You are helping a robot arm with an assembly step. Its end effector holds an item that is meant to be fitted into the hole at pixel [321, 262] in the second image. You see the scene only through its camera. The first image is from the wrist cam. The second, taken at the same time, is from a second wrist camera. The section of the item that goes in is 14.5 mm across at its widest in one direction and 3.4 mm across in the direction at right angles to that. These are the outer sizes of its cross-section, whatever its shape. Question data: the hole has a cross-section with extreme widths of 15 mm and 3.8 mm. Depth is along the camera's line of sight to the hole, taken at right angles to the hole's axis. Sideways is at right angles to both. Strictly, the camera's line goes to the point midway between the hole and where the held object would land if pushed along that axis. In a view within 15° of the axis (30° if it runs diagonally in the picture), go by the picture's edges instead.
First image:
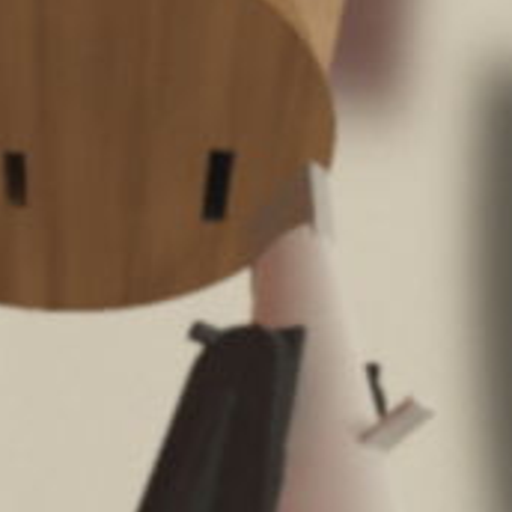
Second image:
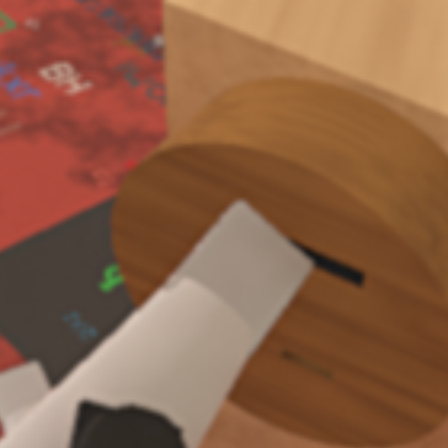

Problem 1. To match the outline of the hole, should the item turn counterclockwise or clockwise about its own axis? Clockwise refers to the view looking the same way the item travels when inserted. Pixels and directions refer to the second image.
Counterclockwise
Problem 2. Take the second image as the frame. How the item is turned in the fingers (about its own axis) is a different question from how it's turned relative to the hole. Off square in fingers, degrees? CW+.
-10°
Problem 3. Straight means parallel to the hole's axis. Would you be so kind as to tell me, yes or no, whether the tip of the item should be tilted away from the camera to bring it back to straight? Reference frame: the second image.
Yes
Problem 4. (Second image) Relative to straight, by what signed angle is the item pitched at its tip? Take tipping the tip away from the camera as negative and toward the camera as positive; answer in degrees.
+7°
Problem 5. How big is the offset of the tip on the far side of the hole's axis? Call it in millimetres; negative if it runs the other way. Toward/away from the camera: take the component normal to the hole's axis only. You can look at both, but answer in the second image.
-6.6
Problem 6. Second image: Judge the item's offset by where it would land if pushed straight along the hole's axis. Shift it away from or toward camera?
Away
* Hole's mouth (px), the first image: (217, 186)
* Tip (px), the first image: (288, 192)
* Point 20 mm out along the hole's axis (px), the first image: (231, 270)
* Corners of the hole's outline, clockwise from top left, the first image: (209, 148), (235, 150), (224, 221), (200, 221)
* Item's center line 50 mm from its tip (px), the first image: (303, 449)
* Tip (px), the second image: (273, 236)
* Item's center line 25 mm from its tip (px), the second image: (174, 363)
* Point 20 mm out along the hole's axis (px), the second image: (258, 346)
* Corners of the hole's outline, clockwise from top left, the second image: (281, 235), (365, 272), (362, 288), (279, 252)
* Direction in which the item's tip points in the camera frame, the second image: [0.42, -0.70, 0.58]
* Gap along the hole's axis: 7.5 mm
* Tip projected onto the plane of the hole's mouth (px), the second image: (297, 207)
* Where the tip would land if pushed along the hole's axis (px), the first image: (281, 164)
